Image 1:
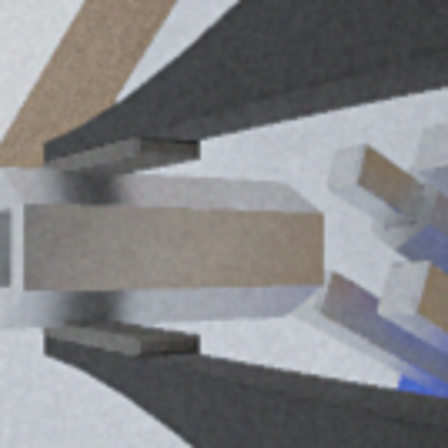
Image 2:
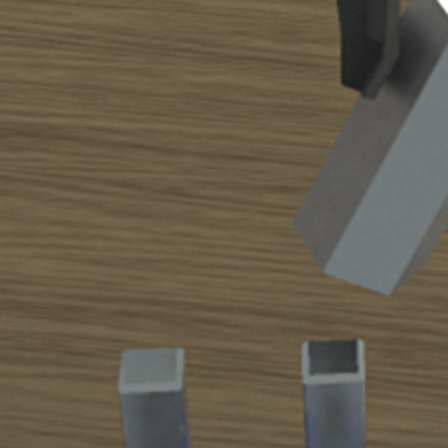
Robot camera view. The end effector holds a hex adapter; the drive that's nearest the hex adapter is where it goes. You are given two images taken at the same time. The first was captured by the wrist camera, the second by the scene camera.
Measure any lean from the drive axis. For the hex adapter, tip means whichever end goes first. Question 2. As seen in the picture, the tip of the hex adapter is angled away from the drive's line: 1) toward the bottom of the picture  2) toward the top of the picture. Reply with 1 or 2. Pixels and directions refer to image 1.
2

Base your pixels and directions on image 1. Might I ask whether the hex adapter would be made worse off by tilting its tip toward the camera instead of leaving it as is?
No

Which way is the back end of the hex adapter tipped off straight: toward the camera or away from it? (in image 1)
The back end is tipped toward the camera.

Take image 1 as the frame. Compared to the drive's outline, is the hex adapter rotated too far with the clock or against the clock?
with

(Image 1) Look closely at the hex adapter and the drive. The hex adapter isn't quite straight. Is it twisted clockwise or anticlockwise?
clockwise

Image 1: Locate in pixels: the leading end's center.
[287, 249]

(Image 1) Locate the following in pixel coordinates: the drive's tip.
[399, 285]

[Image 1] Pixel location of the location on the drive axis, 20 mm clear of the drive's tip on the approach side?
[317, 234]

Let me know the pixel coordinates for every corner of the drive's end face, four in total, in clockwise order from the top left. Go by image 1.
[388, 265], [421, 262], [410, 306], [377, 307]

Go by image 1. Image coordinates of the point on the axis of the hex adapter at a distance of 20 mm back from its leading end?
[176, 249]

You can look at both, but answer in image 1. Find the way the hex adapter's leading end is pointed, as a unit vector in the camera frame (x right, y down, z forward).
[0.93, 0.00, 0.37]

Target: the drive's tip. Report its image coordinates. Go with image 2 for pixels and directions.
[333, 357]

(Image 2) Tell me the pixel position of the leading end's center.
[357, 246]

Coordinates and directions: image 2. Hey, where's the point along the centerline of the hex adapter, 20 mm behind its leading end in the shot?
[413, 146]

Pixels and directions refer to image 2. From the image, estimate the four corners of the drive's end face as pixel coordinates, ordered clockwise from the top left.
[307, 340], [358, 338], [359, 373], [307, 376]

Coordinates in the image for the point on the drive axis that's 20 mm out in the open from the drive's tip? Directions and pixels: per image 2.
[330, 257]

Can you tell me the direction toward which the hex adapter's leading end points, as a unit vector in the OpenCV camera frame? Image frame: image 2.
[-0.44, 0.78, 0.45]

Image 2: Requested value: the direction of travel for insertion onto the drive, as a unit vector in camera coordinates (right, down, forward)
[-0.04, 0.84, 0.54]

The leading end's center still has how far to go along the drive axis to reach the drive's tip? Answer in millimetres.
23.4 mm

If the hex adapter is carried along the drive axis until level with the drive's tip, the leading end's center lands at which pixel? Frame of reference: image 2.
[359, 364]

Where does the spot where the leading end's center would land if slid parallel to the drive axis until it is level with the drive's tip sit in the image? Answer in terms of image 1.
[385, 307]

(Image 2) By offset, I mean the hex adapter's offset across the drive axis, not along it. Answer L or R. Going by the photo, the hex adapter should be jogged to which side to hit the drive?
L

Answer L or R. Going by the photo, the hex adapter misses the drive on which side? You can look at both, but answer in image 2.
R
